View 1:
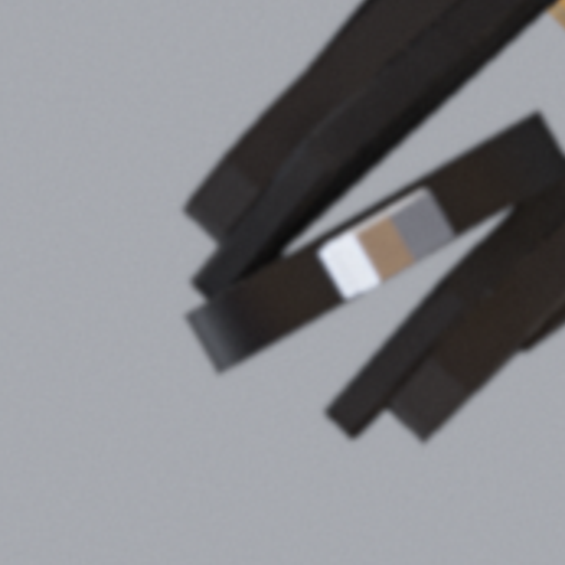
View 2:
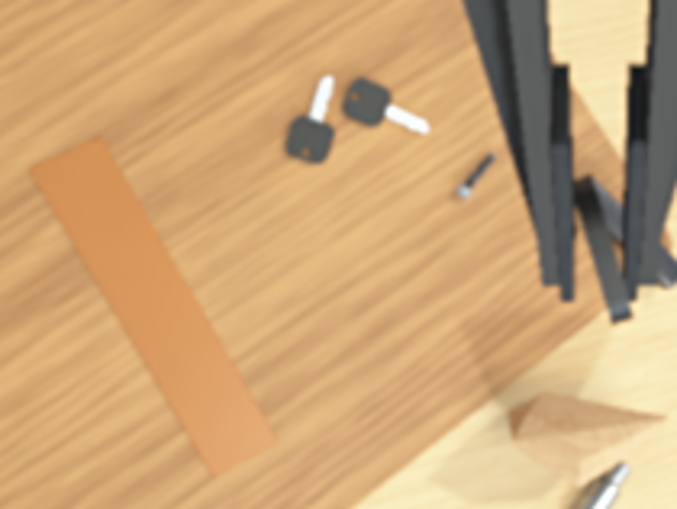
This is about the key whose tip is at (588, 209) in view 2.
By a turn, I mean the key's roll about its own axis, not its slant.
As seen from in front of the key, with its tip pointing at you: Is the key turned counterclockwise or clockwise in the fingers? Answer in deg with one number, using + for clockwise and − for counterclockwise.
15.8

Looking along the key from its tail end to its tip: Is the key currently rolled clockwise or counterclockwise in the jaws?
counterclockwise

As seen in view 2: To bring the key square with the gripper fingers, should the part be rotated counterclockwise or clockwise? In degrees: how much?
clockwise, 15.8°

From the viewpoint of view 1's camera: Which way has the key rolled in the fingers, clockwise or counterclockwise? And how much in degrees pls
clockwise, 15.8°
